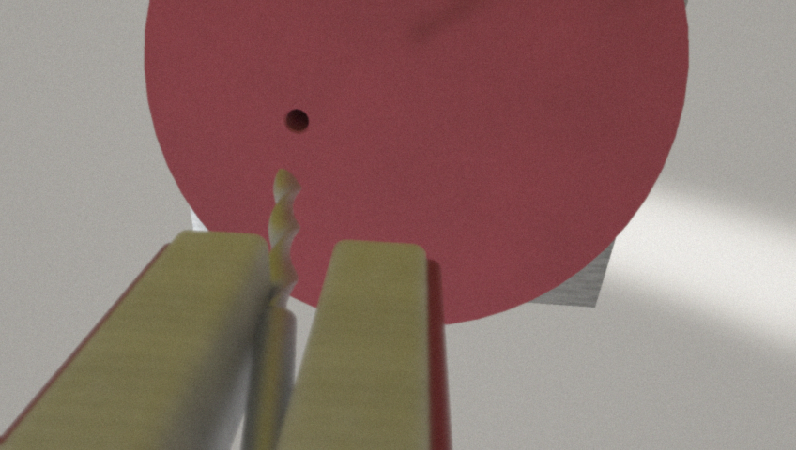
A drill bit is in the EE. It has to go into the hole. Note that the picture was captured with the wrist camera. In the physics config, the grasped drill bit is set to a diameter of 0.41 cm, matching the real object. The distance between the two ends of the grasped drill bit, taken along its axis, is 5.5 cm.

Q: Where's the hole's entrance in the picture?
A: [297, 120]
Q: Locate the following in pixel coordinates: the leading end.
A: [288, 178]
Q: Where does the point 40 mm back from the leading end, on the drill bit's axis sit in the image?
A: [270, 396]
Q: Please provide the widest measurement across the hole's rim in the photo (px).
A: 24 px
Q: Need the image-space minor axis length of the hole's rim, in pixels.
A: 21 px
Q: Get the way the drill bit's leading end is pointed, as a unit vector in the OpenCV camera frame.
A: [-0.13, -0.57, 0.81]
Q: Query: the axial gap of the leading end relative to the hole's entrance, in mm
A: 24.7 mm
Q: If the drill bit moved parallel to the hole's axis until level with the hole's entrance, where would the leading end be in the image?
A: [316, 128]
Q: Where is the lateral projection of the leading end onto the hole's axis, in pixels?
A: [263, 169]
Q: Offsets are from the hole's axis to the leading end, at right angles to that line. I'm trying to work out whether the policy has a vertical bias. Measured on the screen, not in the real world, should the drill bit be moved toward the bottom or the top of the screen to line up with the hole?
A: Top
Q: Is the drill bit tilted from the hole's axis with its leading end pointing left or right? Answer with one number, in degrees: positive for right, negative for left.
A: -10
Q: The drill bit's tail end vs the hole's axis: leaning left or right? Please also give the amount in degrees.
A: Right, 10 degrees
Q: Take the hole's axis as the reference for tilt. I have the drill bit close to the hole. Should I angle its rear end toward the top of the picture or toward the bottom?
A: Top
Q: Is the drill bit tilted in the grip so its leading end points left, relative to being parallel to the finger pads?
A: Yes
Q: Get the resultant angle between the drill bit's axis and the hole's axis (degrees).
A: 12 degrees
